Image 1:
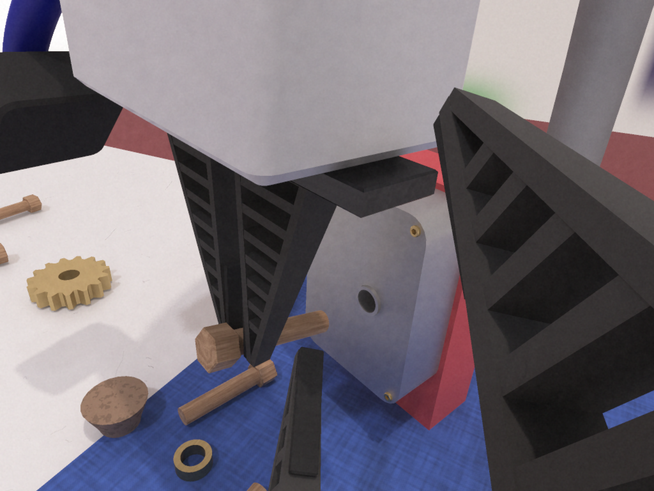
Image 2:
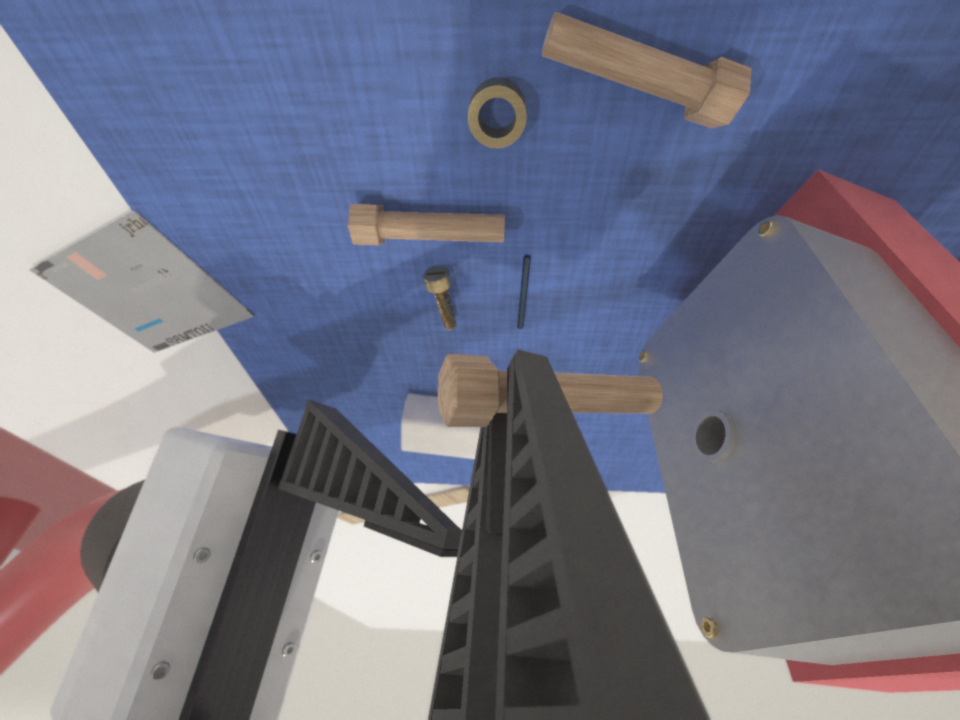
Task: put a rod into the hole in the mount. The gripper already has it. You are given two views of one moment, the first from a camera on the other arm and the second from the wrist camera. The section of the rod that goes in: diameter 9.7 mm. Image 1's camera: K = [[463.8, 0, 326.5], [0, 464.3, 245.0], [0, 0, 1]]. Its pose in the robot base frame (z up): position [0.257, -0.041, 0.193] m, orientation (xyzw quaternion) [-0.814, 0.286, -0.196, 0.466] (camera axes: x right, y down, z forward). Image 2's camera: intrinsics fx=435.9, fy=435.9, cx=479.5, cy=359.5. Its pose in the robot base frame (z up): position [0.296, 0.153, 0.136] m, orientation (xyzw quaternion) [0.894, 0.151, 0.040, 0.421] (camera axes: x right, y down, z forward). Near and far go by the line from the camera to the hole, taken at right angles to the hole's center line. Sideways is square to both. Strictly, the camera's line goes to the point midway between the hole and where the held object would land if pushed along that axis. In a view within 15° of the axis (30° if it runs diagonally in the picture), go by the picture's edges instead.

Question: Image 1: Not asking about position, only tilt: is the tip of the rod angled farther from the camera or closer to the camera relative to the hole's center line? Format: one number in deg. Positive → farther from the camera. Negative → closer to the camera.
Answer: 10
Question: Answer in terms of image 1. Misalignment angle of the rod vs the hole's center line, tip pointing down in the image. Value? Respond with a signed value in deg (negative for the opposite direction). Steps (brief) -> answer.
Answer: Tip at (321, 321)
50 mm back along its center line: (218, 347)
If it were straight, that would be at (216, 373)
The difference has a component of 21.9 px up in the image
At about 2.79 px/mm, that's 21.9 / 2.79 = 7.8 mm
Its back end leans asin(7.8 / 50) = 9° that way, so its tip points down in the image
=> 9
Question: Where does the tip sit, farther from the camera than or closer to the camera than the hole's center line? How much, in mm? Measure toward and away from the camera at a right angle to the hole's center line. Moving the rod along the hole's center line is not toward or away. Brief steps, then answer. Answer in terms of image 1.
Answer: Image 1: tip at (321, 321), hole at (366, 301)
Image 2: tip at (649, 395), hole at (709, 435)
Let g be the gap along the axis, d the offset away from image 1's camera, and s the offset downward in image 1
s ≈ -0.9 mm
In image 1 it looks 21.3 mm out along the axis: 0.79 g + 0.61 d = 21.3
In image 2 it looks -6.6 mm across the axis (down is positive): -1.0 d - 0.08 s = -6.6
Solving: g = 21.8 mm, d = 6.7 mm
=> Farther, 6.7 mm
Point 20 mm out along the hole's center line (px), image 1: (332, 318)
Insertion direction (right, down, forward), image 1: [0.76, -0.28, 0.59]
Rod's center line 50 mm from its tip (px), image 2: (468, 390)
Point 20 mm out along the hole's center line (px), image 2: (646, 420)
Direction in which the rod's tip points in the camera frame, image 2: [0.94, 0.05, 0.34]
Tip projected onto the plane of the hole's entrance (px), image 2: (718, 412)
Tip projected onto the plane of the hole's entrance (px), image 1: (357, 303)
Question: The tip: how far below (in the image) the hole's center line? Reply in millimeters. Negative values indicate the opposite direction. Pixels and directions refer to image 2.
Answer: -6.6
